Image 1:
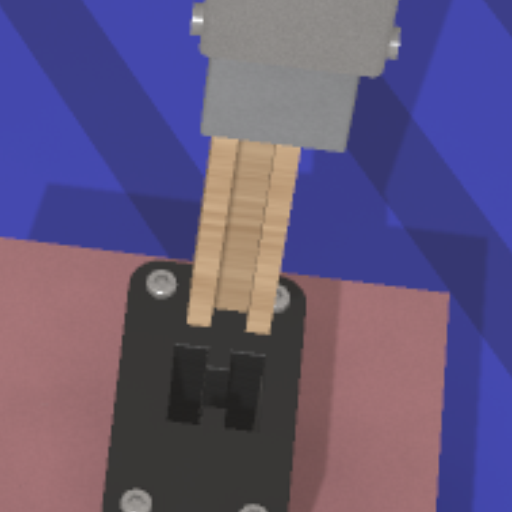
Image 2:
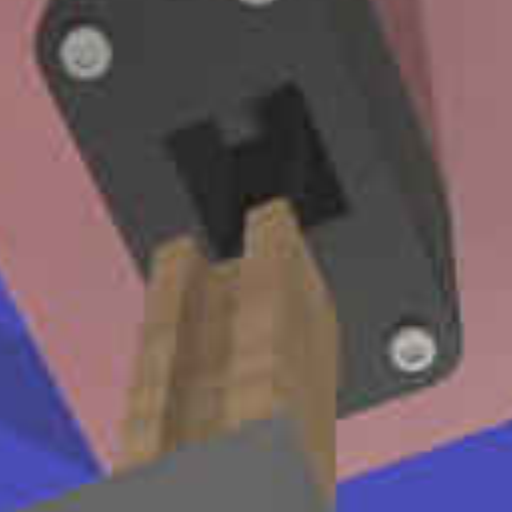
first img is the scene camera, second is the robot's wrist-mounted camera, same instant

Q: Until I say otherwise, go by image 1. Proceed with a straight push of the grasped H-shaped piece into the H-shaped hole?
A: Yes. It's lined up and straight, so guide it straight in.
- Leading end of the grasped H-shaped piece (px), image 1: x=231, y=295
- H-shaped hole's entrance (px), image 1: x=216, y=387
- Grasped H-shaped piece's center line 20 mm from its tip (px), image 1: x=242, y=222
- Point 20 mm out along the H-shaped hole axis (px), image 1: x=227, y=319
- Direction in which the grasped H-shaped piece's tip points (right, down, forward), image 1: [-0.02, 0.62, 0.79]
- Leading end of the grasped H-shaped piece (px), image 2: x=247, y=283
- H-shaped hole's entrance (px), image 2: x=257, y=175
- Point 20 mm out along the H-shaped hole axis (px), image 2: x=249, y=253
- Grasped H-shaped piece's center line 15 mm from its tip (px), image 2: x=240, y=354
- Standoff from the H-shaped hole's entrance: 26.8 mm
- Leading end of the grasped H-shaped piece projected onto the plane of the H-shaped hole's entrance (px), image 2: x=258, y=175
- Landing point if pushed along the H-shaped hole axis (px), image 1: x=216, y=387
